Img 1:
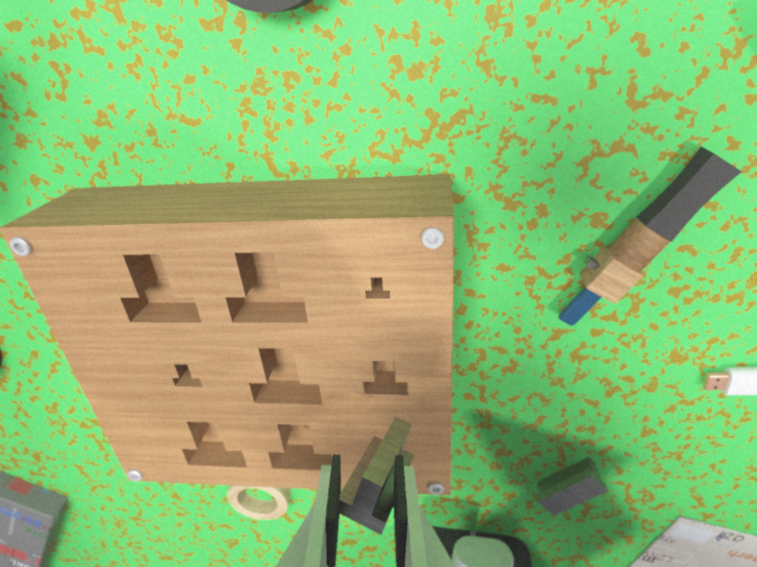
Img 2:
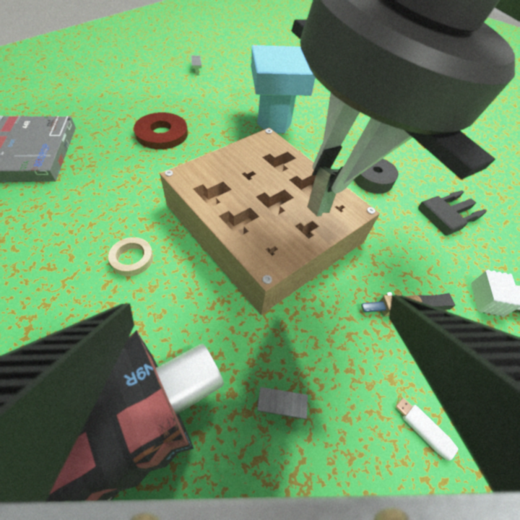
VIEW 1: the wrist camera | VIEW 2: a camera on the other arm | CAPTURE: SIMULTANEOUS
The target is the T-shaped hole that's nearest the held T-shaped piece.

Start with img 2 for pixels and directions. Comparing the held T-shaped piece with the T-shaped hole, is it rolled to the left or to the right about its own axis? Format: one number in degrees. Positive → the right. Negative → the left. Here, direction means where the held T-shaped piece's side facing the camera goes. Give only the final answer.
-18
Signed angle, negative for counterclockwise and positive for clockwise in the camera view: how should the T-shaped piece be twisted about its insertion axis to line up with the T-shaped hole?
-18°
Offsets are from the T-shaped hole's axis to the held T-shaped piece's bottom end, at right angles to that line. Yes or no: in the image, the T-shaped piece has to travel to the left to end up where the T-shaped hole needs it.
Yes
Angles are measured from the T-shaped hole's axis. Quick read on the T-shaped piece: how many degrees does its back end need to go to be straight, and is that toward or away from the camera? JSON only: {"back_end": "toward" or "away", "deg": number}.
{"back_end": "toward", "deg": 20}
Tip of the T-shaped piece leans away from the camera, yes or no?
No
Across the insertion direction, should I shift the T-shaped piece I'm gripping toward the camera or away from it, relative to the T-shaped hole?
I should shift it away from the camera.
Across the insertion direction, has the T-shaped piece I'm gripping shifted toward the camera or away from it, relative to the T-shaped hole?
It has shifted toward the camera.
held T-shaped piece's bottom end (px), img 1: (396, 438)
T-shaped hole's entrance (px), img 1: (384, 378)
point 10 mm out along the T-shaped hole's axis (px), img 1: (381, 401)
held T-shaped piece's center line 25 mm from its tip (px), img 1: (368, 495)
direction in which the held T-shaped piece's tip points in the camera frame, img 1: [0.30, -0.23, 0.92]
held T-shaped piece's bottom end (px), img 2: (319, 211)
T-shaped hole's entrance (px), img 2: (308, 227)
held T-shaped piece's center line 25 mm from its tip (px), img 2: (331, 174)
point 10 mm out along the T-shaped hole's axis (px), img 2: (311, 218)
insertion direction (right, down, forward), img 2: [-0.07, 0.57, 0.82]
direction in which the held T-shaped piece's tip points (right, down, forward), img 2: [-0.17, 0.80, 0.58]
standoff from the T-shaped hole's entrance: 22 mm
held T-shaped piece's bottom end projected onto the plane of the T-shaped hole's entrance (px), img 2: (312, 233)
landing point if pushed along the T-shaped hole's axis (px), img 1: (401, 383)
